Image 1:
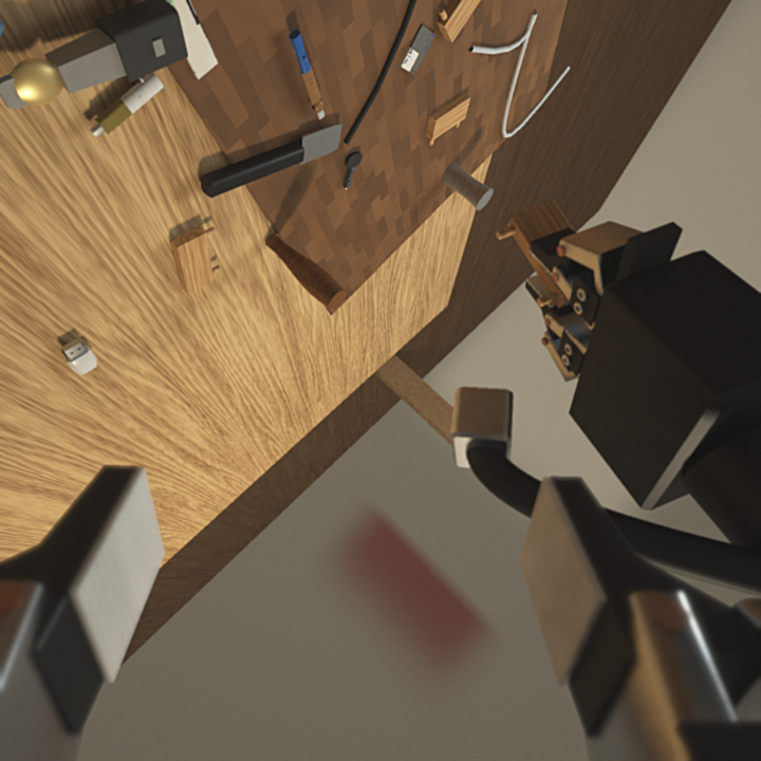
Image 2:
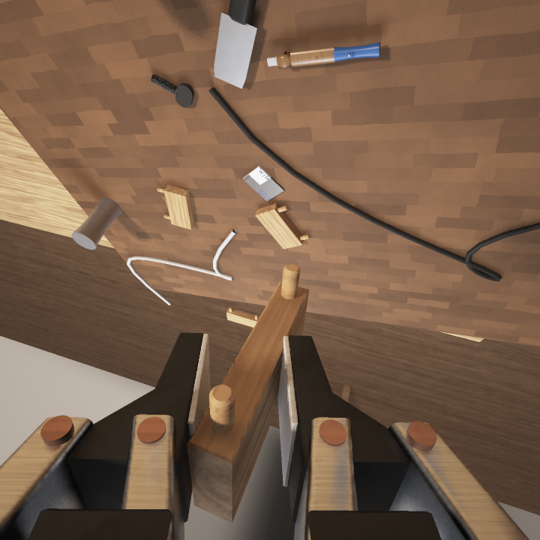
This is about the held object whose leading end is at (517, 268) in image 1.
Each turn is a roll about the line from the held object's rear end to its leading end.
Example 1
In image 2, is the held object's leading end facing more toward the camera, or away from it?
Toward

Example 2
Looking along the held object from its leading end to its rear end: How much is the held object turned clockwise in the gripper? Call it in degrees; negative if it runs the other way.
+21
